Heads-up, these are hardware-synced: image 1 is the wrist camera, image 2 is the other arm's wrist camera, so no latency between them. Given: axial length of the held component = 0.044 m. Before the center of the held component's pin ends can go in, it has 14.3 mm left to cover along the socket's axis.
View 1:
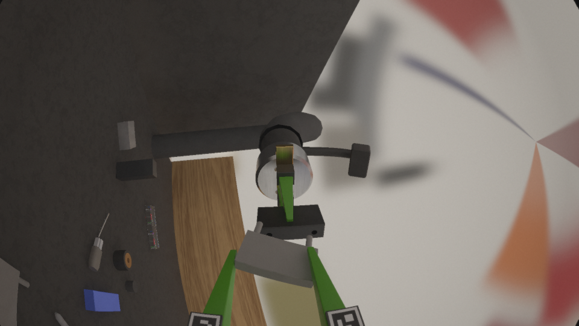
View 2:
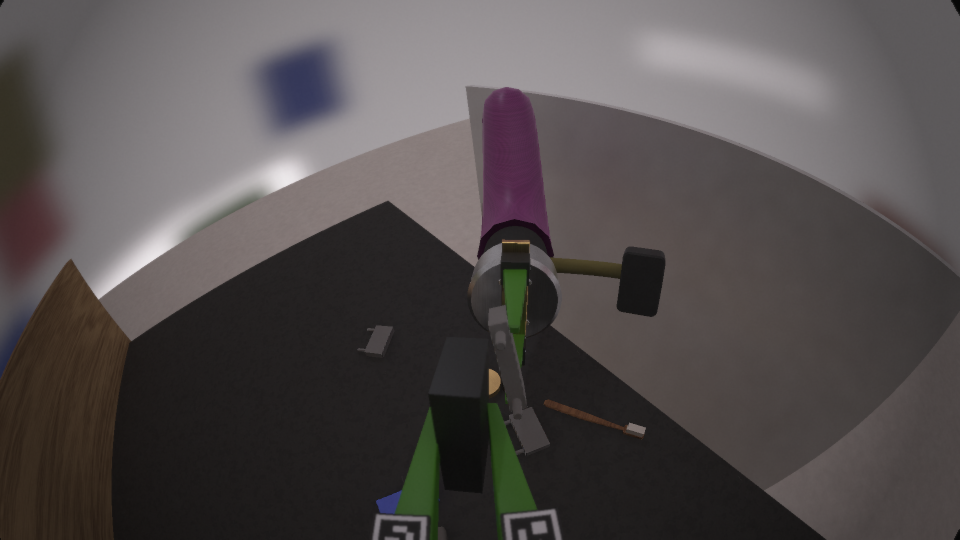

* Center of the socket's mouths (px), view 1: (292,234)
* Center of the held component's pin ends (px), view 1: (284,230)
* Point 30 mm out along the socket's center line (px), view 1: (295,258)
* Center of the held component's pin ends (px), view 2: (510,383)
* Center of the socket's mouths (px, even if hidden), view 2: (469,391)
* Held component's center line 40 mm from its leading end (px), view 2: (507,350)
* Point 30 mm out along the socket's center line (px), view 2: (477,351)
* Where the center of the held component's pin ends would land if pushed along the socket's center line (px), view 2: (508,404)
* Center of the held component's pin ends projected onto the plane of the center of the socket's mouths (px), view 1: (283,219)
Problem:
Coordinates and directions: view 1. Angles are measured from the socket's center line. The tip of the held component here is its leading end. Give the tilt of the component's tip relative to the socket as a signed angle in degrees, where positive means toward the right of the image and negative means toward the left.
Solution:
+13°
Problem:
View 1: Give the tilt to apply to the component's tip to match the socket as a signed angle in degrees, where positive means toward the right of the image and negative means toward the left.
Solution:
-13°
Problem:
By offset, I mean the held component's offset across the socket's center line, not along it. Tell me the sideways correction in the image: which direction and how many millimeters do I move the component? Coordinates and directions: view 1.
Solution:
Right, 5.5 mm
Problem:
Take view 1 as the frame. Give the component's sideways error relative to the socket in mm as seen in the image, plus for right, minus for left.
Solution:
-5.5 mm
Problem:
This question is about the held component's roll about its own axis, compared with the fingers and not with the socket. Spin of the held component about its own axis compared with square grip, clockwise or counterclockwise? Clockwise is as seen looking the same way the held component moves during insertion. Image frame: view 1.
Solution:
Clockwise
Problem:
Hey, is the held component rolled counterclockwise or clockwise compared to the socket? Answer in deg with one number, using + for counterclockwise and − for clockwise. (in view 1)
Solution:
-14
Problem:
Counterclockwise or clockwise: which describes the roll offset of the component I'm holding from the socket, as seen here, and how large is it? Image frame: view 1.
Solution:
Clockwise, 14°.
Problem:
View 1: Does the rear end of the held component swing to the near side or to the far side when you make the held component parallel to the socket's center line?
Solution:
Near side
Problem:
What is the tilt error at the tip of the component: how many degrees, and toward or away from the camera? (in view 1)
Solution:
2° toward the camera
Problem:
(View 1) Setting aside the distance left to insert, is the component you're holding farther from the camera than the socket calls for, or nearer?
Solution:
Nearer
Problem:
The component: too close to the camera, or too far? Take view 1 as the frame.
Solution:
Too close
